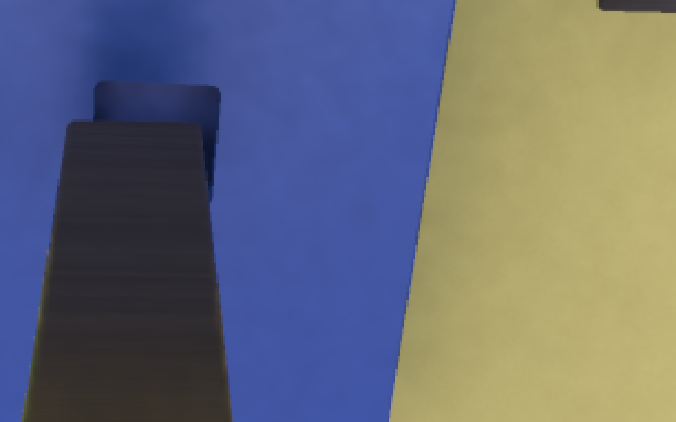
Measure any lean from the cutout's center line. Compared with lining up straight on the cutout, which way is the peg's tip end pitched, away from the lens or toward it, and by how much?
Away from the lens, 5°
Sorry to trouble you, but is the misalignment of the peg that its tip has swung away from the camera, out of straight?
Yes
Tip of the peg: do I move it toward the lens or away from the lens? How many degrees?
Toward the lens, 5°
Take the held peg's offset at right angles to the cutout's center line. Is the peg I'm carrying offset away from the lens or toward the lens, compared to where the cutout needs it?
It's offset toward the lens.
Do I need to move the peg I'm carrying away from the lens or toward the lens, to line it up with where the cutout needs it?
I need to move it away from the lens.
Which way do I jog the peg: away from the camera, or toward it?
away
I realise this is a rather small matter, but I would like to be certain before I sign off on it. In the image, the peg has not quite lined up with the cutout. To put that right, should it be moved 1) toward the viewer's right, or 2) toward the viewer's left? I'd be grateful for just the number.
1
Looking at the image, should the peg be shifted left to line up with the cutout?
No
